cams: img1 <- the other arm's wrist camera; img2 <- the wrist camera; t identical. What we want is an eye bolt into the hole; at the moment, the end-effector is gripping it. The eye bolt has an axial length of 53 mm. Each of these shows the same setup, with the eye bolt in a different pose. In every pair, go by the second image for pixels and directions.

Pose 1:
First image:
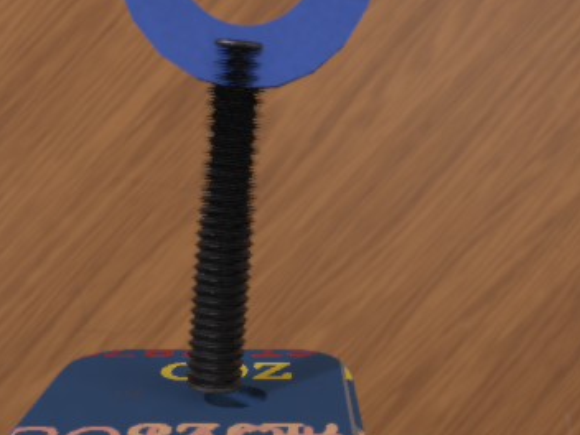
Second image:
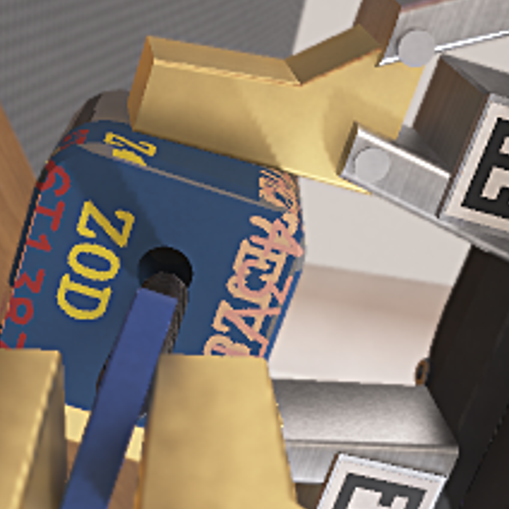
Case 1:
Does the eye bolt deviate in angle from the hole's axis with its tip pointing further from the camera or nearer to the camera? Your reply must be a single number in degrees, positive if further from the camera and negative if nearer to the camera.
+6.3

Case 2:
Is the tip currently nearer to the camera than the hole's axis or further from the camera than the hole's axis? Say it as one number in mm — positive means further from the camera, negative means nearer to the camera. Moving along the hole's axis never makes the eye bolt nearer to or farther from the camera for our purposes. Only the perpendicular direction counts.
+2.3

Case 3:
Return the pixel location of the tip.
[164, 295]

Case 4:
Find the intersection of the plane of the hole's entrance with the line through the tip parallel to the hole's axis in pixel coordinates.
[164, 291]

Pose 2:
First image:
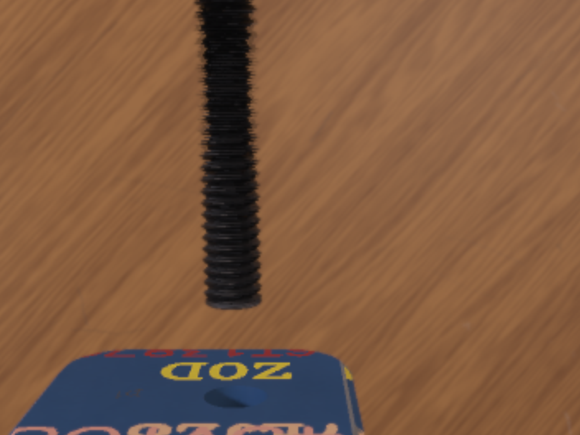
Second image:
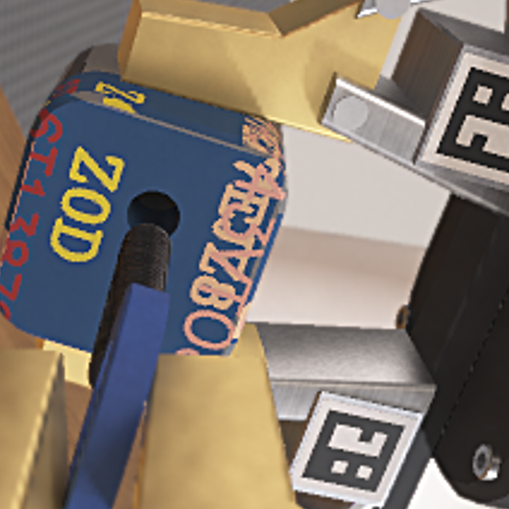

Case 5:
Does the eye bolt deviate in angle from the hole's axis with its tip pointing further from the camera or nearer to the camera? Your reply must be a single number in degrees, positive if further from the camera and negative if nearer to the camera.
0.0

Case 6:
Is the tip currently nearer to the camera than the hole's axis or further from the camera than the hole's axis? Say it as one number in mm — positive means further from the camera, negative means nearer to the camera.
0.0

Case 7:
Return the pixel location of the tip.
[146, 245]

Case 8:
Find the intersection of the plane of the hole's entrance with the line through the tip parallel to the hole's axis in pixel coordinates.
[153, 216]

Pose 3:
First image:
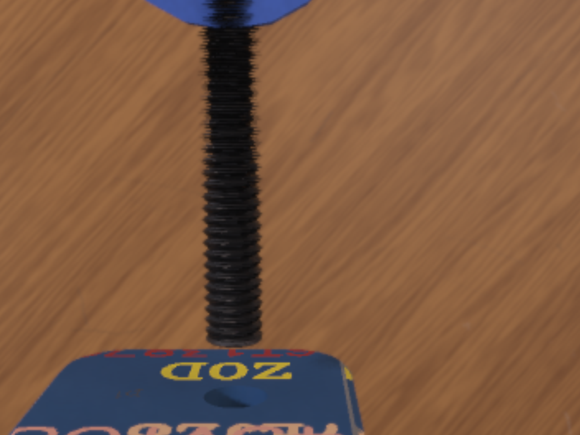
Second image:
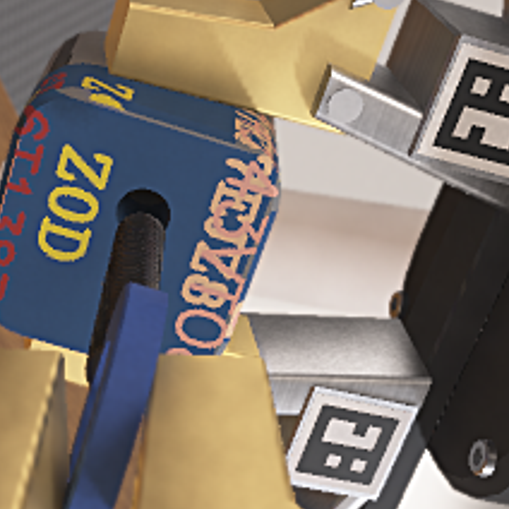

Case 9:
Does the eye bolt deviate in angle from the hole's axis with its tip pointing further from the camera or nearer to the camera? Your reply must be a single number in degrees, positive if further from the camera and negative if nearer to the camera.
+0.5

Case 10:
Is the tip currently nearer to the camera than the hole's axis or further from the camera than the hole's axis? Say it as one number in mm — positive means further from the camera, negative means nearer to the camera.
0.0

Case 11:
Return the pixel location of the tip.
[140, 235]

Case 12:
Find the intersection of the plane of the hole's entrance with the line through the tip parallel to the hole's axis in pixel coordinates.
[144, 214]

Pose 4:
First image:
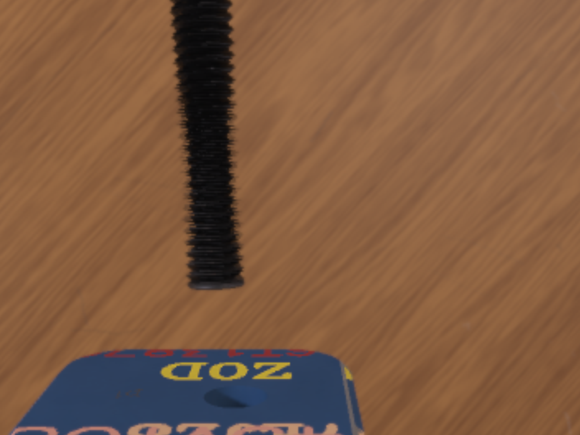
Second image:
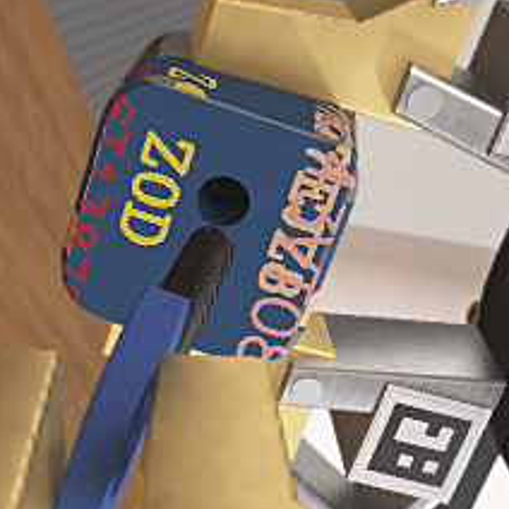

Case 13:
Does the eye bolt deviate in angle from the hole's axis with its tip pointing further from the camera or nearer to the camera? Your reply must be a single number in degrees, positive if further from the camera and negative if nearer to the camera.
-1.3

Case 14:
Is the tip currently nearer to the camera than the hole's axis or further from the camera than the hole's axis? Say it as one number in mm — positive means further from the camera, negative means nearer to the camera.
+1.7

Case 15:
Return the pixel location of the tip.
[211, 248]

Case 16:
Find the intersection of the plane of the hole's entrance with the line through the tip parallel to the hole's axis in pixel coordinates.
[220, 214]

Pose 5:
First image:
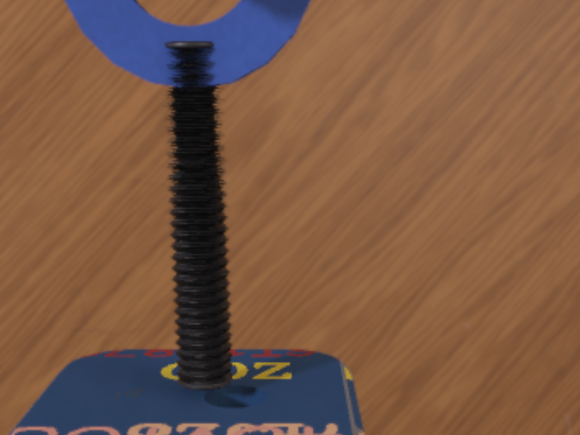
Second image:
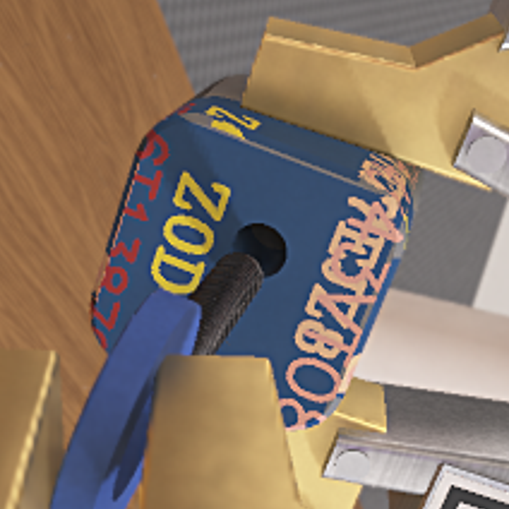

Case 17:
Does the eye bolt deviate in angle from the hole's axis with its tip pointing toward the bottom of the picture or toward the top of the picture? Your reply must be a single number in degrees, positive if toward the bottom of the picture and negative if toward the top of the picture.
+0.2

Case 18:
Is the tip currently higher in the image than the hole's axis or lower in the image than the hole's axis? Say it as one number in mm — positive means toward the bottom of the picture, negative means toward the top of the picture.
+2.8

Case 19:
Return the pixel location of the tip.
[239, 275]

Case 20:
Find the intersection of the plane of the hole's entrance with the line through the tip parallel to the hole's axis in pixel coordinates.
[241, 271]
